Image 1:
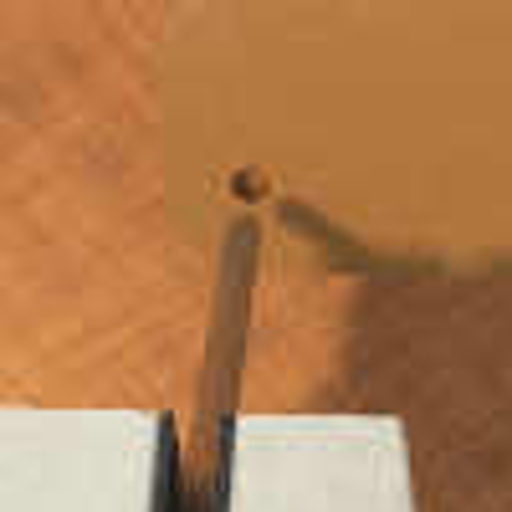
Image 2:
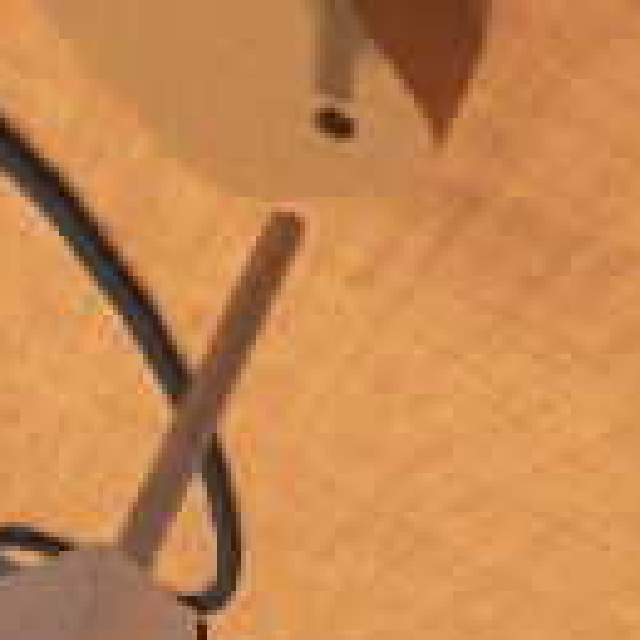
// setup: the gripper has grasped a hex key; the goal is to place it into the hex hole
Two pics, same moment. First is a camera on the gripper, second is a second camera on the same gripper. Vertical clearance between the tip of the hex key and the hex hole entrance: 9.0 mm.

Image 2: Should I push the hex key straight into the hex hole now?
Yes. It's lined up and straight, so slide it straight in.
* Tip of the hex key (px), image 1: [244, 228]
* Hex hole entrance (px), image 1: [251, 187]
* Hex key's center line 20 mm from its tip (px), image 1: [226, 342]
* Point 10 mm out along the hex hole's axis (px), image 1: [243, 234]
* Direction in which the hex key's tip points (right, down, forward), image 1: [-0.02, -0.50, 0.86]
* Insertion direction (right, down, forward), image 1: [-0.02, -0.50, 0.87]
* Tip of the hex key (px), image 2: [289, 221]
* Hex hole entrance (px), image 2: [334, 125]
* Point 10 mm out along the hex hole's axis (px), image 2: [285, 232]
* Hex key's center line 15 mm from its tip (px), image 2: [210, 391]
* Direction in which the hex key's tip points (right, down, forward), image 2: [0.37, -0.87, 0.31]
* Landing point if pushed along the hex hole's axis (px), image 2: [334, 125]
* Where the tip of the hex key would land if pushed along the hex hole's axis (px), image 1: [251, 186]

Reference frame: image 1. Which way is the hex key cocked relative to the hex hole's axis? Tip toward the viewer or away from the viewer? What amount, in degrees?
Toward, 0.1°
